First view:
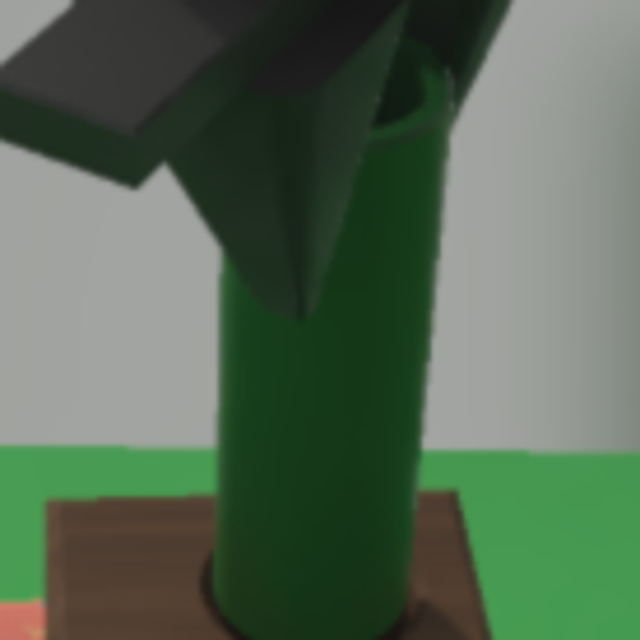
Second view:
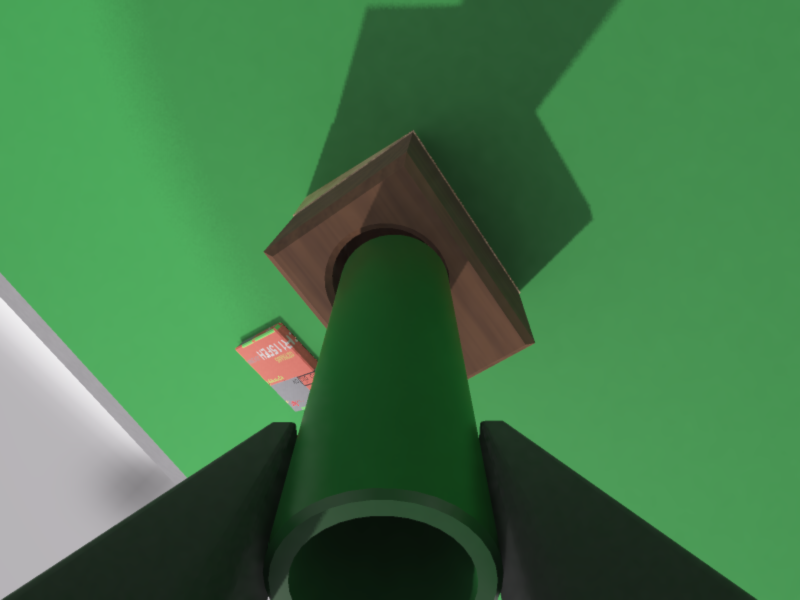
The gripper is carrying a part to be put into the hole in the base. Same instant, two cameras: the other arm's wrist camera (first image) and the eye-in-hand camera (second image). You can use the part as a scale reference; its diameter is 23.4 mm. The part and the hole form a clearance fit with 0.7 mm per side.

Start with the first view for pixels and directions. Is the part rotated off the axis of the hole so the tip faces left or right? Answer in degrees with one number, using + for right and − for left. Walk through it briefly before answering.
Tip at [311, 582]
30 mm back along its center line: [322, 396]
If it were straight, that would be at [330, 388]
The difference has a component of 7.4 px left
At about 8.94 px/mm, that's 7.4 / 8.94 = 0.8 mm
Its rear end leans asin(0.8 / 30) = 2° that way, so its tip points right
=> 2
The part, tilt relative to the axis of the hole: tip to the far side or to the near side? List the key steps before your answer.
If it were straight, the part would be seen about 47° from end-on
It's seen about 44° from end-on
Its rear end leans 47 - 44 = 3° to the near side, so its tip points to the far side
=> Far side
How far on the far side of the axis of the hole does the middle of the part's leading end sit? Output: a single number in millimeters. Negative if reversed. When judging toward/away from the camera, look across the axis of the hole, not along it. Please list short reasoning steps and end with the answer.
The first view: tip at [311, 582], hole at [314, 585]
The second view: tip at [394, 286], hole at [386, 283]
Let g be the gap along the axis, d the offset away from the first view's camera, and s the offset to the right in the first view
s ≈ -0.4 mm
In the first view it looks 0.4 mm out along the axis: 0.73 g + 0.69 d = 0.4
In the second view it looks 1.8 mm across the axis (right is positive): -0.8 d - 0.6 s = 1.8
Solving: g = 2.4 mm, d = -2.0 mm
=> -2.0
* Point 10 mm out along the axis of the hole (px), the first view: [320, 524]
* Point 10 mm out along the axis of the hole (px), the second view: [382, 302]
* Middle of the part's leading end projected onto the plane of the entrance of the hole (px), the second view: [395, 282]
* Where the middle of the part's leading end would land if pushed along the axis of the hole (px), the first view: [310, 596]
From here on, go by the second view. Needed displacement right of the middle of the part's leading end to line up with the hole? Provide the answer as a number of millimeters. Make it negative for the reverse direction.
-1.8
